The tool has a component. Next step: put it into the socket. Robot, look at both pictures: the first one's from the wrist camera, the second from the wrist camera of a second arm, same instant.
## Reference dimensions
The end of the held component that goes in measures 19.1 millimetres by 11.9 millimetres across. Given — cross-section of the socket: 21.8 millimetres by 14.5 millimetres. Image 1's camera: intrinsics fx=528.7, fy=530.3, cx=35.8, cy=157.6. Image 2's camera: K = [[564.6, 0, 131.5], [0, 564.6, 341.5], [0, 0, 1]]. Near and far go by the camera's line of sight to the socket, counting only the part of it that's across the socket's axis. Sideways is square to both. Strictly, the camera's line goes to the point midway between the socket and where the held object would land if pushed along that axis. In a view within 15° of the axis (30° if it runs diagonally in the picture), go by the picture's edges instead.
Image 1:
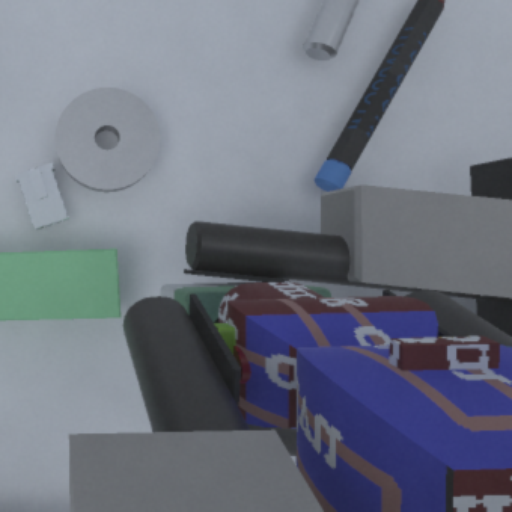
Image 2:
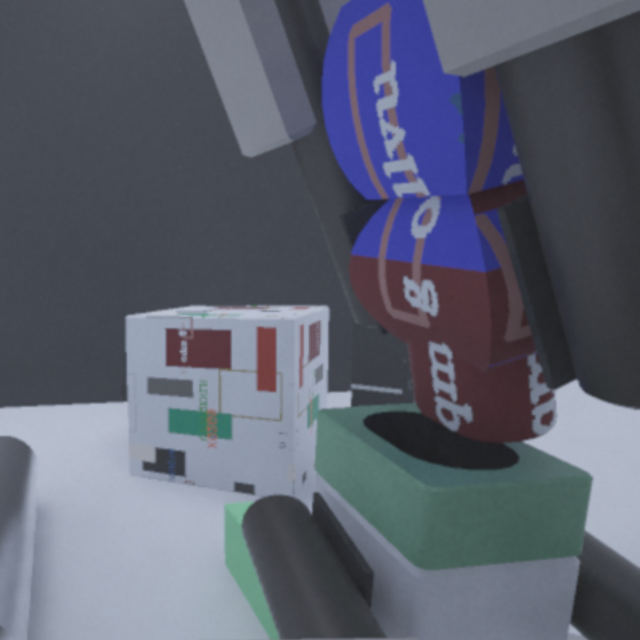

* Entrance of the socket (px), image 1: (264, 346)
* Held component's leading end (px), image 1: (266, 312)
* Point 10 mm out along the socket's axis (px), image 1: (288, 355)
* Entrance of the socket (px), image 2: (434, 436)
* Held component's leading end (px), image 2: (480, 413)
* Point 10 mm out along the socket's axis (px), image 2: (441, 365)
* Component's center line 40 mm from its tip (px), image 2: (449, 109)
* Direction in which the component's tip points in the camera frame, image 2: [0.24, 0.94, 0.24]
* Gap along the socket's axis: 2.9 mm
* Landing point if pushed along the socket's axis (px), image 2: (478, 433)
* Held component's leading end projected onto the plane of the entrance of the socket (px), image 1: (260, 310)
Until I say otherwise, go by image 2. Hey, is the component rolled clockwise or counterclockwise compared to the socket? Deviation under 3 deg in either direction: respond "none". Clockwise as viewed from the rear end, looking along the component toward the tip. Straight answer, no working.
none
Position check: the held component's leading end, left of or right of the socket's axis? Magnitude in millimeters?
Right, 5.1 mm
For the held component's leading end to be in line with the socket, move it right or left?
Left
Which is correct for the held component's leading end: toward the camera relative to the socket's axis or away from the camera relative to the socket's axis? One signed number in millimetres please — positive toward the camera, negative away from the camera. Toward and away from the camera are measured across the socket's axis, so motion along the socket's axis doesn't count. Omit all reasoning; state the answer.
-4.1
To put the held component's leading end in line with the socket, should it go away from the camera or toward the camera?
Toward
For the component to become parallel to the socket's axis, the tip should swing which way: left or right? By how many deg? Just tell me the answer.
Left, 10 deg
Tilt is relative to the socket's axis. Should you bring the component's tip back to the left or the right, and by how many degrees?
The left, 10°
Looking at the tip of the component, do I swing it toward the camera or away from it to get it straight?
Toward
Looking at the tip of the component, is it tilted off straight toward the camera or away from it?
Away
